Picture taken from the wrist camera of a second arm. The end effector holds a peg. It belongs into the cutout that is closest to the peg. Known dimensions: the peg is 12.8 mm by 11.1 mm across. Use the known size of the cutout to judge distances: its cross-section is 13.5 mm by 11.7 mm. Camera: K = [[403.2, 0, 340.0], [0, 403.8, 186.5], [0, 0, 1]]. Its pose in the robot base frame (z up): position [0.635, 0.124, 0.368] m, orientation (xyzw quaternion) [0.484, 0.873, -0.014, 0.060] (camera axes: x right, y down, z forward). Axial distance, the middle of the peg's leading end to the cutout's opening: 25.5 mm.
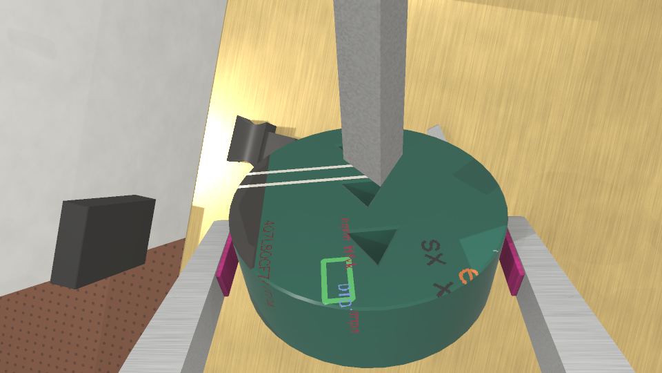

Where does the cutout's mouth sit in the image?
(373, 240)

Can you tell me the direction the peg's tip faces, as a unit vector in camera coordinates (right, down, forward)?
[0.06, 0.81, 0.59]

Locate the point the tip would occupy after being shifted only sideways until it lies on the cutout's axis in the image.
(373, 157)

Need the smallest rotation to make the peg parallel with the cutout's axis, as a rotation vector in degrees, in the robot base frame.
[-1, 2, 0]

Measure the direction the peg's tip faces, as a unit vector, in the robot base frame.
[0.71, 0.43, -0.56]

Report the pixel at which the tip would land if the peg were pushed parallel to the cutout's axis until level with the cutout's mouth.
(375, 252)

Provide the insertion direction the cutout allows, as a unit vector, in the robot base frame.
[0.69, 0.41, -0.59]

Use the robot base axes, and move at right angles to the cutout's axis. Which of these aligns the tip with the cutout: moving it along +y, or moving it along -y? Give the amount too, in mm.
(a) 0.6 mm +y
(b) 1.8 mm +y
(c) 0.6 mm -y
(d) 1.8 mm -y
d

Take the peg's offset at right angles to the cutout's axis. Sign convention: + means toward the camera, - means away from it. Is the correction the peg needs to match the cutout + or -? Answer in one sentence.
The correction is -.

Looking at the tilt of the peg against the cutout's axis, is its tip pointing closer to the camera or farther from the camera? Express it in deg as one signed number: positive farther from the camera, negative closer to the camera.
-2

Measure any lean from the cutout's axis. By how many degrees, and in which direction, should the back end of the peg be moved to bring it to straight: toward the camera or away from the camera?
2°, toward the camera

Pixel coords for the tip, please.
(375, 168)
